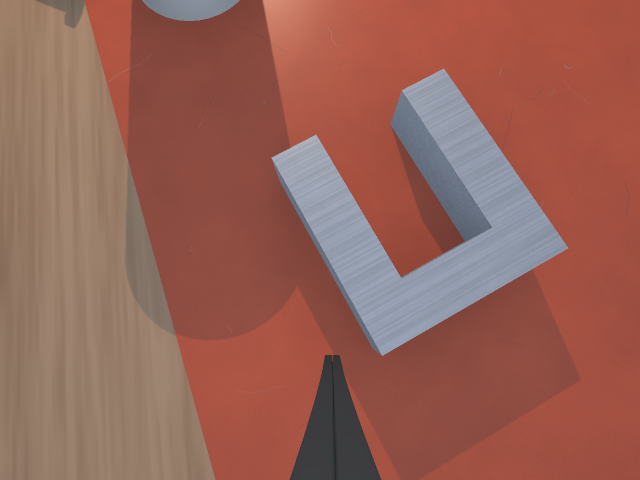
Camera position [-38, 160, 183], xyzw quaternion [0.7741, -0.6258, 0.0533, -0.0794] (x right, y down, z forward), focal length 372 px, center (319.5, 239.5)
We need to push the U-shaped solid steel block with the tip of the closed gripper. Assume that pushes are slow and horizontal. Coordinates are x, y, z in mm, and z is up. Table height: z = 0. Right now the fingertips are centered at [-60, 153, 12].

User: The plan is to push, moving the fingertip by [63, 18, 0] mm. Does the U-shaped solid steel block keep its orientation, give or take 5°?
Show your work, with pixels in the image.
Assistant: The push goes from [332, 365] to [322, 219].
In the image, it goes mostly up.
The center of mass is at [415, 223].
The push's line passes left of the center of mass.
Pushing up, left of the center of mass, turns it clockwise.
Answer: No.
